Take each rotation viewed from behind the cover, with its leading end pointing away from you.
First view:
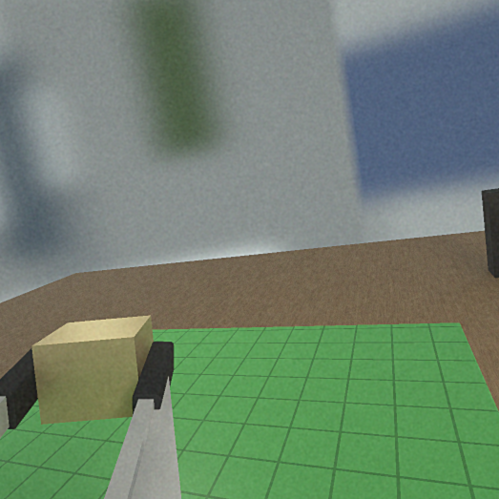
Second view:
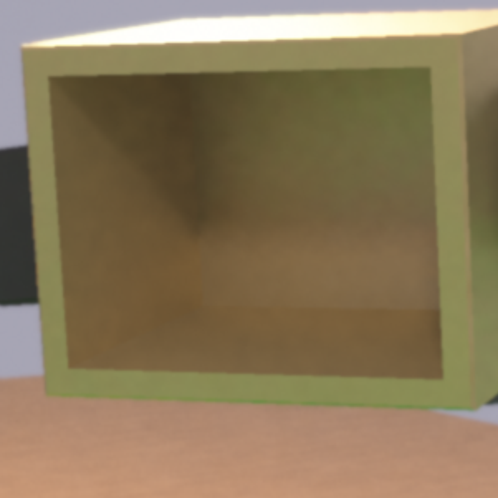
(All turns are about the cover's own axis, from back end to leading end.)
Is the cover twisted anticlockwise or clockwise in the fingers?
anticlockwise

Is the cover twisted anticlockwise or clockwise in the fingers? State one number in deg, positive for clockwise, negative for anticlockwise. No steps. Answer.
-6
